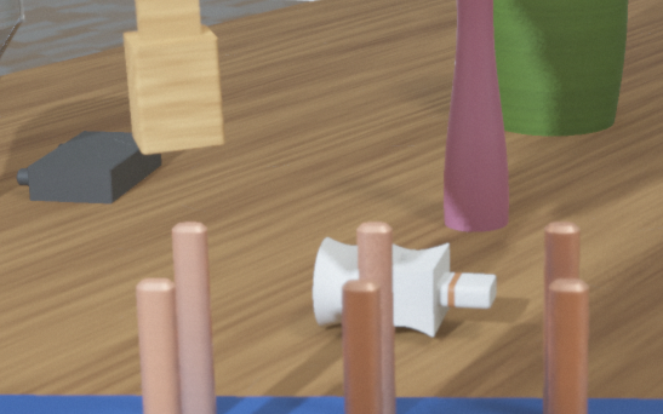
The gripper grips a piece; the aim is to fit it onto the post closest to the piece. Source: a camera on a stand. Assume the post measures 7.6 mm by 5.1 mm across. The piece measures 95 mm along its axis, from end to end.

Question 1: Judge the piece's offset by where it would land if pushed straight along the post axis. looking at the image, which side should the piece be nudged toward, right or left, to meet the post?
right
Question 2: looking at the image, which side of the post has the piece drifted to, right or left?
left
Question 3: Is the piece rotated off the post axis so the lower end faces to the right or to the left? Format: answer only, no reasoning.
right
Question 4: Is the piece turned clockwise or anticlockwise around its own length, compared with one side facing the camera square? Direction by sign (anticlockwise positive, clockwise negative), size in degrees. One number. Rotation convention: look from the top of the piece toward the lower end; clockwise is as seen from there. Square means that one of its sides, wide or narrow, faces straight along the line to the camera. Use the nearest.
8
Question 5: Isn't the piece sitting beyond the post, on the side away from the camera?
No
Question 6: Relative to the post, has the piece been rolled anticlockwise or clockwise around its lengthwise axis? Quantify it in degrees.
anticlockwise, 20°
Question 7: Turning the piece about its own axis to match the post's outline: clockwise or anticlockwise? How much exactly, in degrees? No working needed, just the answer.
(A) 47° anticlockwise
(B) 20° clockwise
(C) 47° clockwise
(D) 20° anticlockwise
B
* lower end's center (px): (178, 140)
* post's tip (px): (189, 224)
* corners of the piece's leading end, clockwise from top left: (132, 136), (212, 126), (226, 145), (142, 155)
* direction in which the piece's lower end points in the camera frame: [0.04, 0.95, 0.31]
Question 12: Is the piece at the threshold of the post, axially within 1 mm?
no
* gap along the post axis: 20.1 mm
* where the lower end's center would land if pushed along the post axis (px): (183, 232)
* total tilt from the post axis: 3°
